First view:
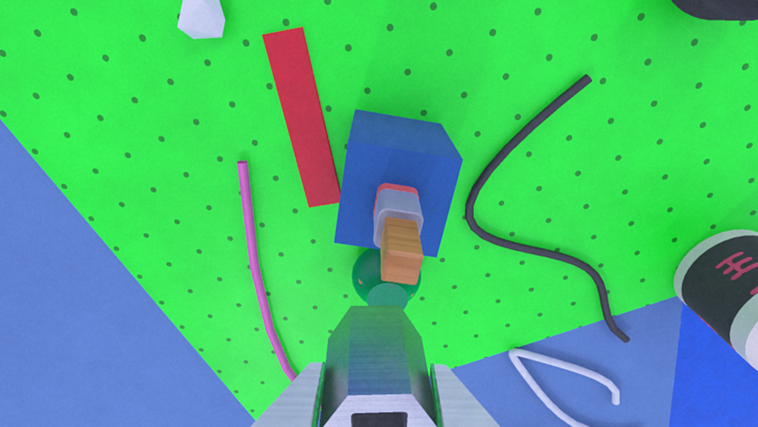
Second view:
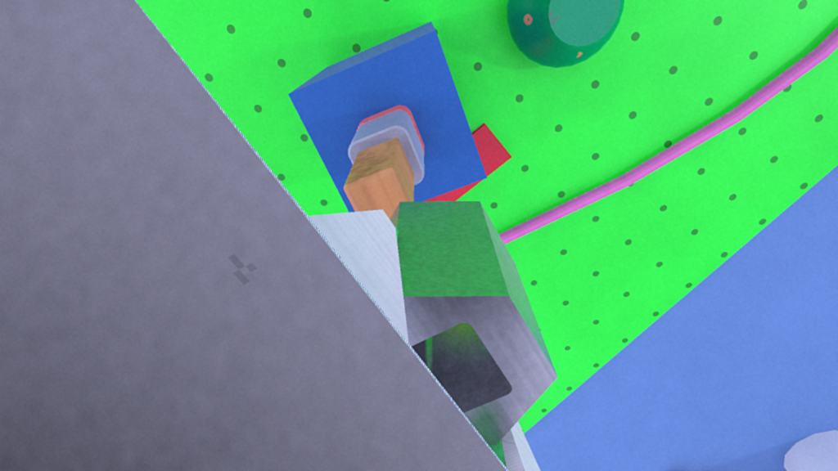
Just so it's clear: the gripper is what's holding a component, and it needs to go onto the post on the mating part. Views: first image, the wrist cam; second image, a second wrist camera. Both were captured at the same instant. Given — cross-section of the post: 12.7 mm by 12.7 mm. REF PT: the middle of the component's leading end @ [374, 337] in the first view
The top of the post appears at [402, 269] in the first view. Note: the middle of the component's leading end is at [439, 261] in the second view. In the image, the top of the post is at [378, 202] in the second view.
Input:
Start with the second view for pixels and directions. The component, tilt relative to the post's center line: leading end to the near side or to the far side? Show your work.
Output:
If it were straight, the component would be seen about 31° from end-on
It's seen about 29° from end-on
Its tail end leans 31 - 29 = 2° to the near side, so its leading end points to the far side
So: Far side

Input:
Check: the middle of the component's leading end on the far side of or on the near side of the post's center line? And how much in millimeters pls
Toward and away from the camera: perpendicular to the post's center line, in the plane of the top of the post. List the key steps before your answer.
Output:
The second view: leading end at [439, 261], post at [378, 202]
The first view: leading end at [374, 337], post at [402, 269]
Let g be the gap along the axis, d the offset away from the second view's camera, and s the offset to the right in the second view
s ≈ 13.4 mm
In the second view it looks 8.5 mm out along the axis: 0.4 g + 0.9 d - 0.15 s = 8.5
In the first view it looks 19.4 mm out along the axis: 0.55 g - 0.55 d + 0.62 s = 19.4
Solving: g = 22.0 mm, d = 1.9 mm
So: Far side, 1.9 mm

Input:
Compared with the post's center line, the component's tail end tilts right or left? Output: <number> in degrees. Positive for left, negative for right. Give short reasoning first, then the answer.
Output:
Leading end at [439, 261]
30 mm back along its center line: [446, 371]
If it were straight, that would be at [447, 378]
The difference has a component of 2.2 px left
At about 7.64 px/mm, that's 2.2 / 7.64 = 0.3 mm
Its tail end leans asin(0.3 / 30) = 1° that way, so its leading end points right
So: 1

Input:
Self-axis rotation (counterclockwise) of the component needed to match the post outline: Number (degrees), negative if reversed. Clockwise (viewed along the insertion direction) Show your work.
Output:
Across its leading end, its midline runs from [384, 289] to [497, 231]
Matched to the post, that would run from [380, 281] to [501, 240]
So it's rolled about 9° counterclockwise
So: -9

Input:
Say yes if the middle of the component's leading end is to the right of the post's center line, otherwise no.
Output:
Yes

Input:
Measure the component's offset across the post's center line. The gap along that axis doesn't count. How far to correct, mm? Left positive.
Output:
13.4 mm
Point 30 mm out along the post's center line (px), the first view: [408, 330]
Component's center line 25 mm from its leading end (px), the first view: [378, 409]
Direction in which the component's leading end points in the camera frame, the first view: [-0.04, -0.44, 0.90]
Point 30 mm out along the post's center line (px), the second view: [363, 271]
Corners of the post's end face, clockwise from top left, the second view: [347, 190], [390, 174], [408, 214], [367, 229]
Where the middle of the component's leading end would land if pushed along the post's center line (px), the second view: [435, 213]
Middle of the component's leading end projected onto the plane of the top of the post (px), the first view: [375, 293]

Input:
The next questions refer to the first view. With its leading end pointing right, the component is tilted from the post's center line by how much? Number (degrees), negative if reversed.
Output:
-2
